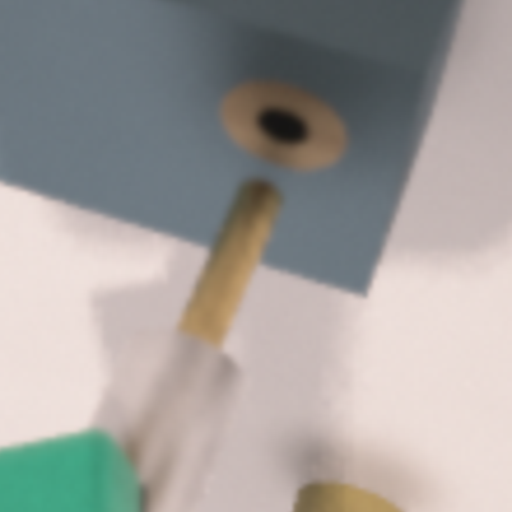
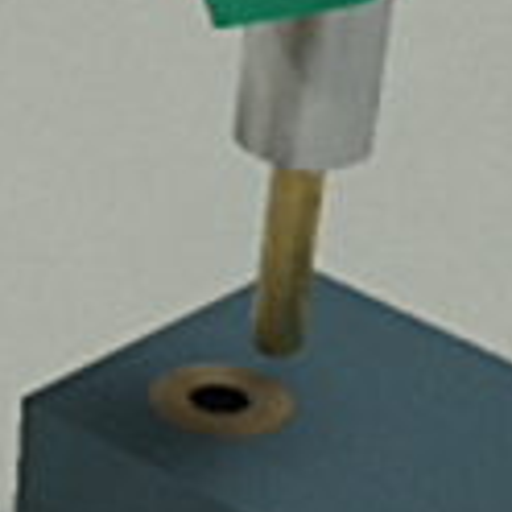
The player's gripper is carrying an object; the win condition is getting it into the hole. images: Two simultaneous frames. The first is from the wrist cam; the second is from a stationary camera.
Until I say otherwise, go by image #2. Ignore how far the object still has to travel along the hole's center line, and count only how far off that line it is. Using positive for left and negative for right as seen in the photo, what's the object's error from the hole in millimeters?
-3.7 mm
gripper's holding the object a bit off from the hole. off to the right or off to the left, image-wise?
to the right
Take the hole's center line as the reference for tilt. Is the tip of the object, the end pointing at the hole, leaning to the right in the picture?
No
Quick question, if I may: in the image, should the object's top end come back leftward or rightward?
It should come back 1.7° leftward.
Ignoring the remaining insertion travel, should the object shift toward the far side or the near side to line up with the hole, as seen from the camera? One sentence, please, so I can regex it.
It should shift toward the near side.
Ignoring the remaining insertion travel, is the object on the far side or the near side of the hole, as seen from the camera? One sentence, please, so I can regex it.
It is on the far side.
